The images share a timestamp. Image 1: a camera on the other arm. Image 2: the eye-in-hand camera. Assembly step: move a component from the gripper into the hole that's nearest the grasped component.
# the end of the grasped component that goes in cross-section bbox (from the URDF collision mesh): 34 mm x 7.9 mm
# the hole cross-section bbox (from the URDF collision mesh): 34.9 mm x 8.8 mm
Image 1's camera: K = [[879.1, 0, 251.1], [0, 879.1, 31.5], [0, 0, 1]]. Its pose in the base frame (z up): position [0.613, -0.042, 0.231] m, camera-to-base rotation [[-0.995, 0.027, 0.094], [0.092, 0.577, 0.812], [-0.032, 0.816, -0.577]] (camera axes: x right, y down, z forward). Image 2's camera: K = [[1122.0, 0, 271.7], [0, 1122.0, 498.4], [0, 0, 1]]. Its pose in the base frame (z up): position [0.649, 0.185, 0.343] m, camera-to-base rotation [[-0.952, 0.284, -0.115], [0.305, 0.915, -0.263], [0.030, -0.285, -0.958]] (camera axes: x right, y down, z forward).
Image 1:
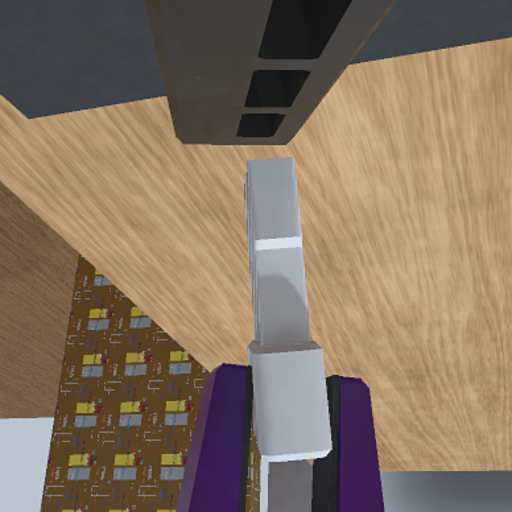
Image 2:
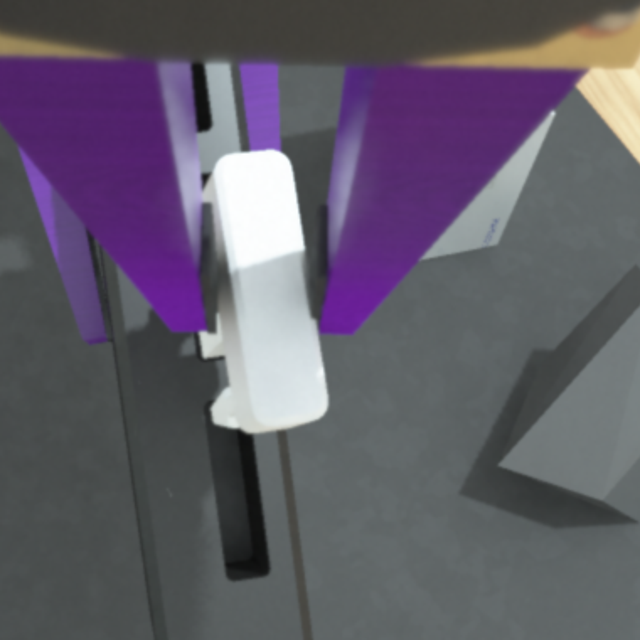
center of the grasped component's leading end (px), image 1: [266, 172]
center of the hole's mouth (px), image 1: [274, 90]
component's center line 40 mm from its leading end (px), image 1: [286, 407]
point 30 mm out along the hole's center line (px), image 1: [275, 272]
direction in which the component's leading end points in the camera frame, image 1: [-0.08, -0.95, 0.30]
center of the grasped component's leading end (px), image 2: [222, 336]
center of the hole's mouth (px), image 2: [208, 267]
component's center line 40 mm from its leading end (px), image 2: [265, 294]
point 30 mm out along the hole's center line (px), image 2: [223, 240]
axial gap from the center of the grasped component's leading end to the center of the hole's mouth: 12.6 mm
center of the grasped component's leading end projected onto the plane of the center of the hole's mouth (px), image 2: [215, 341]
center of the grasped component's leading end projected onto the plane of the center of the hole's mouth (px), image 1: [266, 104]

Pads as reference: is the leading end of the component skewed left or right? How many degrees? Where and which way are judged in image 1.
left, 10.9°

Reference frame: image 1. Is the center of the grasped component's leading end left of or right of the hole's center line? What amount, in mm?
left, 1.4 mm

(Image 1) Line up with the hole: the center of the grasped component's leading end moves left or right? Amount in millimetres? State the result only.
right, 1.4 mm

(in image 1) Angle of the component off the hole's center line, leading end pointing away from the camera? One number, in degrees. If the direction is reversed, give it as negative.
3.1

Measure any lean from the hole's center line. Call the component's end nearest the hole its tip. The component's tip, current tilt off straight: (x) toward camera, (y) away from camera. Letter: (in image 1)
y

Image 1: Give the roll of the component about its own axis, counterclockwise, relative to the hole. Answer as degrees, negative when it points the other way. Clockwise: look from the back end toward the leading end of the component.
1.2

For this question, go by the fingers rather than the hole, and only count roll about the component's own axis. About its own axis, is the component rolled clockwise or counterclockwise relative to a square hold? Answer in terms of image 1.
counterclockwise

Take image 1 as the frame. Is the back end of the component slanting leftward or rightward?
It slants rightward.

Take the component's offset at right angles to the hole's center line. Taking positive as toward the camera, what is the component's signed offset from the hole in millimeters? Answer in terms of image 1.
-13.9 mm

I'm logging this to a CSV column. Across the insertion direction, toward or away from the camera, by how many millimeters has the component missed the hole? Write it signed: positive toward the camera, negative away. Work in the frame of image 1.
-13.9

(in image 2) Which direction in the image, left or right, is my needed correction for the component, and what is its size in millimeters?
Left, 1.4 mm

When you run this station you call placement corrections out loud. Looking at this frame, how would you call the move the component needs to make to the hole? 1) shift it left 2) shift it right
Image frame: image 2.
1

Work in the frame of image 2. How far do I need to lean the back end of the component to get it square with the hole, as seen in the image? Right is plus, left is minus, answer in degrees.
-3.7°
